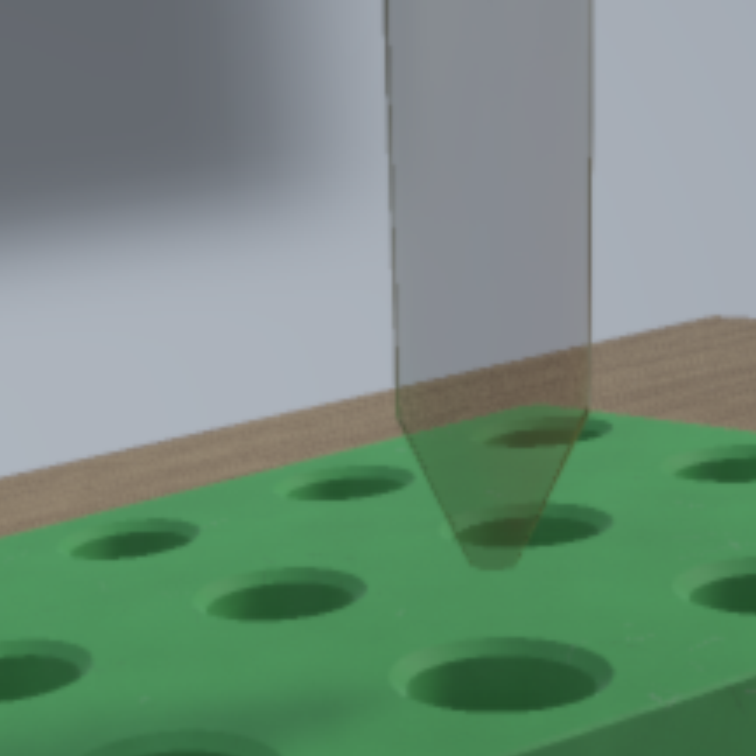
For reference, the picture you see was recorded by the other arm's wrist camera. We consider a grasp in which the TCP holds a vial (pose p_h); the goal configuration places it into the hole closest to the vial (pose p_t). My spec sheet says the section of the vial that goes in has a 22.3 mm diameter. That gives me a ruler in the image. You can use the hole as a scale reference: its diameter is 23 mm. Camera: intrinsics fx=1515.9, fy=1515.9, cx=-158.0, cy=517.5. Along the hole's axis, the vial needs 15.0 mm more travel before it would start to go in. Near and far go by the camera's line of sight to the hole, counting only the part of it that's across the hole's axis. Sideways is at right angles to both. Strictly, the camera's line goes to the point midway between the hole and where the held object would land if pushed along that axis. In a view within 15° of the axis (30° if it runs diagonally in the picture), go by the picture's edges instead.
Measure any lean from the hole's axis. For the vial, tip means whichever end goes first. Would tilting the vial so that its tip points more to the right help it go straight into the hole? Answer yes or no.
yes

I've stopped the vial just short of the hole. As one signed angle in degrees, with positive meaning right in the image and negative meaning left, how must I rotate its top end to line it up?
-3°

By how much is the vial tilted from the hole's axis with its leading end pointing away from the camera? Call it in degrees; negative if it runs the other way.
+2

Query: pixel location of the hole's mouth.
[498, 672]

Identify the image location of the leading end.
[492, 563]

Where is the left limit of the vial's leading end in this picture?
[469, 563]

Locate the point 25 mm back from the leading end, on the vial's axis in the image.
[490, 372]

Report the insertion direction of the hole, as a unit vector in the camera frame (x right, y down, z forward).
[0.16, 0.96, 0.23]

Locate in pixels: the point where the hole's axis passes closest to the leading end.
[490, 563]

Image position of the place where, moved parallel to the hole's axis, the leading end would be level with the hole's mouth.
[500, 673]
